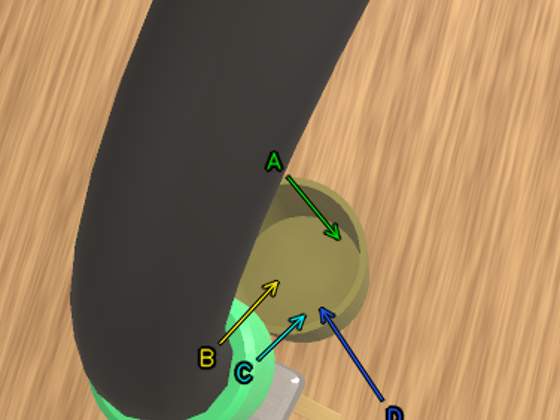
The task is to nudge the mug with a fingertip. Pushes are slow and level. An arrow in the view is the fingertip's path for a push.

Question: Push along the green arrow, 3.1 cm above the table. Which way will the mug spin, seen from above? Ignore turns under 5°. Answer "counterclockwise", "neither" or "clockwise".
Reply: clockwise
